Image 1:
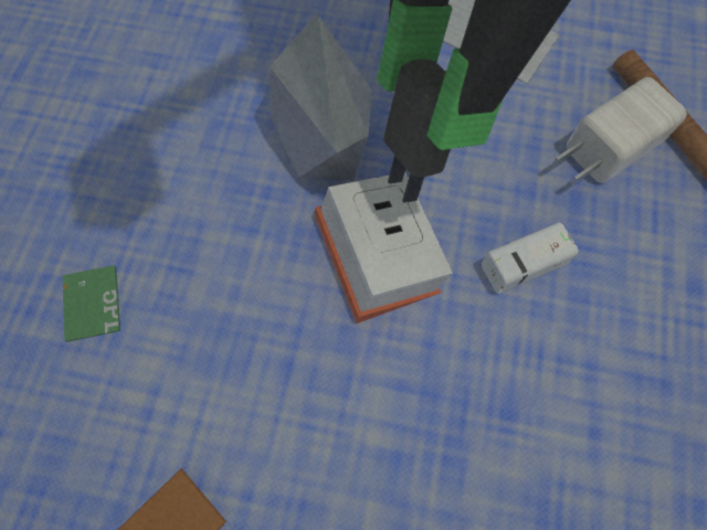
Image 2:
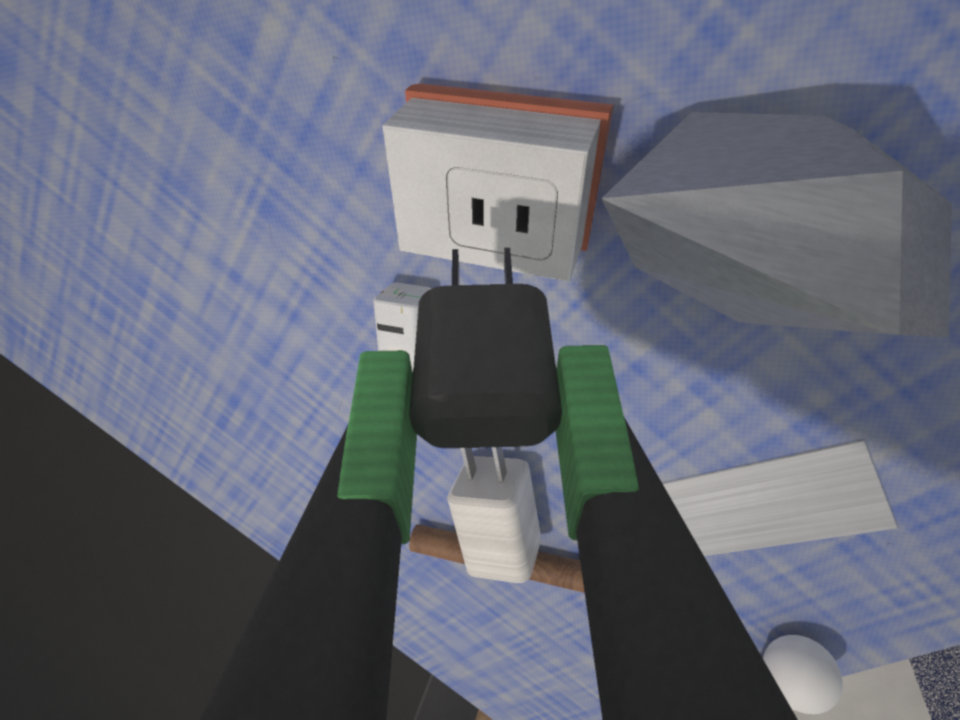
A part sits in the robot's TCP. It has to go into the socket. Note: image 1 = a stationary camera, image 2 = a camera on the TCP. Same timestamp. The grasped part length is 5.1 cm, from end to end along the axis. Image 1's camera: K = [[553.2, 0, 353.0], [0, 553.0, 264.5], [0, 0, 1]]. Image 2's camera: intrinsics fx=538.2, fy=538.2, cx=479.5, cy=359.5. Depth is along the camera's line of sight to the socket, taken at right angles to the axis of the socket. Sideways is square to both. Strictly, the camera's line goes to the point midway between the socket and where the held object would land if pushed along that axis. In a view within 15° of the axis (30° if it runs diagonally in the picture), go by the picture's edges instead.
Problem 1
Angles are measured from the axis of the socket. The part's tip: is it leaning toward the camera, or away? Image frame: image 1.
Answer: toward

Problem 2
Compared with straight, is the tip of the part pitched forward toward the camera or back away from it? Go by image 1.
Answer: The tip is pitched forward toward the camera.

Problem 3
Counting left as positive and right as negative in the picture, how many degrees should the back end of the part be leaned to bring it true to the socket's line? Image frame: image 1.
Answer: -11.0°

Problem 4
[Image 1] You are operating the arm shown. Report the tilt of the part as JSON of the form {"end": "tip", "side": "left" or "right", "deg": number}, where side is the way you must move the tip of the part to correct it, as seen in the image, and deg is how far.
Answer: {"end": "tip", "side": "left", "deg": 11.0}

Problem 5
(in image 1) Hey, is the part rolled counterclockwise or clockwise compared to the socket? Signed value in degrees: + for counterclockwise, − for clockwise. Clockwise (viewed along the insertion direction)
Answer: 0.2

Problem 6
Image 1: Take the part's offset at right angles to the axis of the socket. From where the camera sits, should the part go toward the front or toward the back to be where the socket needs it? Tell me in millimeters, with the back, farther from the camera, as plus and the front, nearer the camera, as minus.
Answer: -0.9 mm

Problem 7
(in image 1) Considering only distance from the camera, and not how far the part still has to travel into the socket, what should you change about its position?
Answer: Move it closer to the camera
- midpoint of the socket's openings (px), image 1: (388, 217)
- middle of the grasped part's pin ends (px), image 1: (401, 192)
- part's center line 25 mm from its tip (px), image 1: (417, 139)
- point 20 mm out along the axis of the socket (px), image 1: (402, 193)
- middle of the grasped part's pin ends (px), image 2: (481, 257)
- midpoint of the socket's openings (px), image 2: (500, 215)
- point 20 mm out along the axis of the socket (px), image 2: (477, 256)
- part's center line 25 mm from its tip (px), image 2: (483, 330)
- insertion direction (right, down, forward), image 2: [0.31, -0.69, 0.66]
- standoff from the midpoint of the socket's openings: 19.3 mm
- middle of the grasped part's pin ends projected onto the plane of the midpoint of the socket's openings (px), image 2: (503, 217)
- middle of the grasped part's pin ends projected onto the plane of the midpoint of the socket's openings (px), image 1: (388, 215)

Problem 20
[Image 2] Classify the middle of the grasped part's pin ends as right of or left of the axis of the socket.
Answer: right
